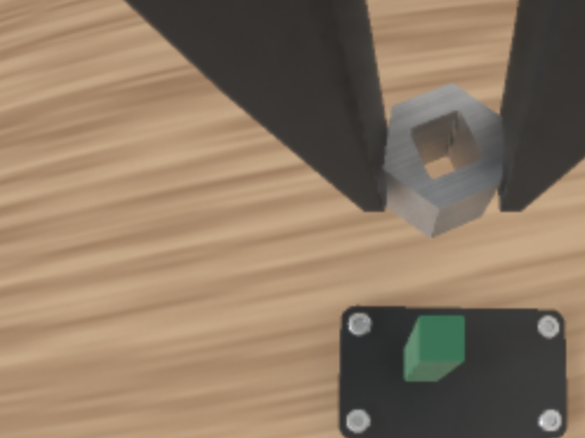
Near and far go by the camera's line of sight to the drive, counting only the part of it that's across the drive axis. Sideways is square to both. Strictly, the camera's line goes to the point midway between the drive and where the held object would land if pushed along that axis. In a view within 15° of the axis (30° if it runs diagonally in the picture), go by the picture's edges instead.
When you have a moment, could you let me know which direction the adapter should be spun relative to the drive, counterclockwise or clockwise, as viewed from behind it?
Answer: Clockwise
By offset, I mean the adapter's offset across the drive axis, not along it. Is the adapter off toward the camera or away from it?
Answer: away
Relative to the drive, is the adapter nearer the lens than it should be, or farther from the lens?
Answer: Farther
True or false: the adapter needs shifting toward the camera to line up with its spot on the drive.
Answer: True
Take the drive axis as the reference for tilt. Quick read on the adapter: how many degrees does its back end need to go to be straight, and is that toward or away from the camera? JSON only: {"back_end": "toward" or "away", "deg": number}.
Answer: {"back_end": "away", "deg": 6}
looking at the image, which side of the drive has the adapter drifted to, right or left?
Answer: left
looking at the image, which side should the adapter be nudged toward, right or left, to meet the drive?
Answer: right
